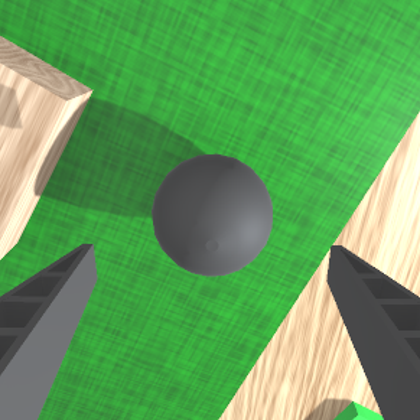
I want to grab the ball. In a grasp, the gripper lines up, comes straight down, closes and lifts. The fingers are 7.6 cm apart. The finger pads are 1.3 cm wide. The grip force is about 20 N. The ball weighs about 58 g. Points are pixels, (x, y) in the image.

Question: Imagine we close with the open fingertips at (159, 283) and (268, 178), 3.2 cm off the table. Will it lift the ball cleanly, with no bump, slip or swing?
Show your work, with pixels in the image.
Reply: Way in: clear.
The fingers overlap it by 2.5 cm from their tips.
Width at the pads: 5.6 cm
Once gripped, the pads press on it about 10° from head-on.
Weight: about 58 g
Center of mass: (212, 213), 0.5 cm horizontally from the middle of where it's gripped
The pads can hold that.
Answer: Yes.
